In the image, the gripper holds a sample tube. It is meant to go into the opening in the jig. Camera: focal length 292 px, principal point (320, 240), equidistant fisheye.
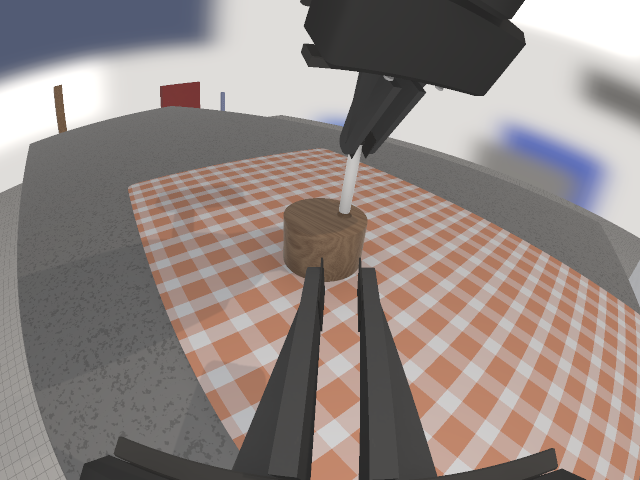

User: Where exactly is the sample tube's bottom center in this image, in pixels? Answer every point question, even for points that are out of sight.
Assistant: (344, 211)

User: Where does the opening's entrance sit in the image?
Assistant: (344, 214)

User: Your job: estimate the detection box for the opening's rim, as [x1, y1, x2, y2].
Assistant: [336, 211, 351, 218]

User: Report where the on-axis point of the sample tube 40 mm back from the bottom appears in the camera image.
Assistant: (353, 161)

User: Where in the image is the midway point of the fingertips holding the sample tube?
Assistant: (354, 149)

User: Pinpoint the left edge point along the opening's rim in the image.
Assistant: (336, 213)

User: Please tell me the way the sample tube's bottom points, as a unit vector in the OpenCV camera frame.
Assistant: [-0.12, 0.82, 0.56]

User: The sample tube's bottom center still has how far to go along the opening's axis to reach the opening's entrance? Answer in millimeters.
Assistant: 5.8 mm

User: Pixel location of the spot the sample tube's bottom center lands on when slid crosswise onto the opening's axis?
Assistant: (345, 208)

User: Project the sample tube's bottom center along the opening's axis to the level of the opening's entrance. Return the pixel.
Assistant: (343, 218)

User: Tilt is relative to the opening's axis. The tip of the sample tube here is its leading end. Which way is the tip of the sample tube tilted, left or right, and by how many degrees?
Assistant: Left, 2.7 degrees

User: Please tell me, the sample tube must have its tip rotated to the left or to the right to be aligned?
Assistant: To the right.

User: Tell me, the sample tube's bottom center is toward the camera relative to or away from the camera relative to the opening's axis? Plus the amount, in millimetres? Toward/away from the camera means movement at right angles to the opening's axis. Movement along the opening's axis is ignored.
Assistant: Toward, 5.9 mm

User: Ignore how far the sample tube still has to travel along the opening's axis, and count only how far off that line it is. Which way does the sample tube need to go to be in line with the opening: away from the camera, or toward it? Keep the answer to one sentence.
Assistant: It needs to go away from the camera.
